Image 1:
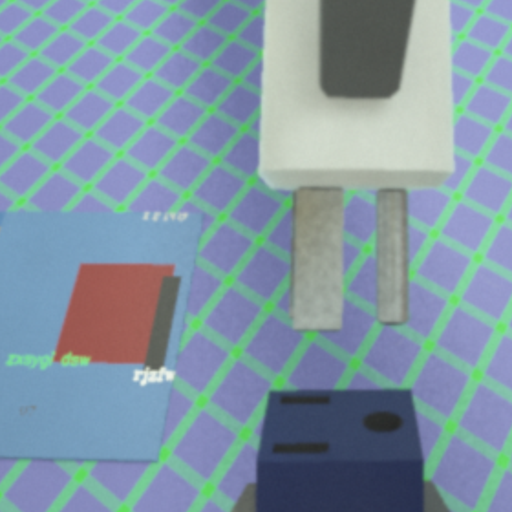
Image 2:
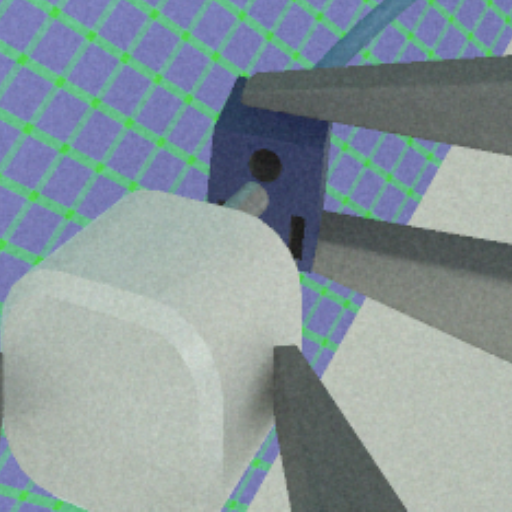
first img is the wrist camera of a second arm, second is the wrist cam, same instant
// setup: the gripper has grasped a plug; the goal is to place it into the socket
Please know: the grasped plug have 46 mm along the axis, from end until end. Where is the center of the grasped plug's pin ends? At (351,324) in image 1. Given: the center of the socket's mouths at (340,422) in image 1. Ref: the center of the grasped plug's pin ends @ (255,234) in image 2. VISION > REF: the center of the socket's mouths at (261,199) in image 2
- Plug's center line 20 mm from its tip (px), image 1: (352,174)
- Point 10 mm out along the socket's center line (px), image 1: (340,348)
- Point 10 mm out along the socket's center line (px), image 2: (252,229)
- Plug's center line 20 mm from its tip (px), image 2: (197,298)
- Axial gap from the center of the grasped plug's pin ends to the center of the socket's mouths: 14 mm
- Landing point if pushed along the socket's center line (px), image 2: (267,192)
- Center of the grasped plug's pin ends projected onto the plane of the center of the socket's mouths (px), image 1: (350,425)
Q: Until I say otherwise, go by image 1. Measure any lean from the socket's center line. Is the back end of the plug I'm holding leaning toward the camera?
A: No.
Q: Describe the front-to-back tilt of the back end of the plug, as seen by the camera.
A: Leaning away from the camera
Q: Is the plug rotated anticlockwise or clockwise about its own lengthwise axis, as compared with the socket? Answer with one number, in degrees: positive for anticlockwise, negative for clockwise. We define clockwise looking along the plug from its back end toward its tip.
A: 6
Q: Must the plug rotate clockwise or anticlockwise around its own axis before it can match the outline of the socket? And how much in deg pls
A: 6° clockwise
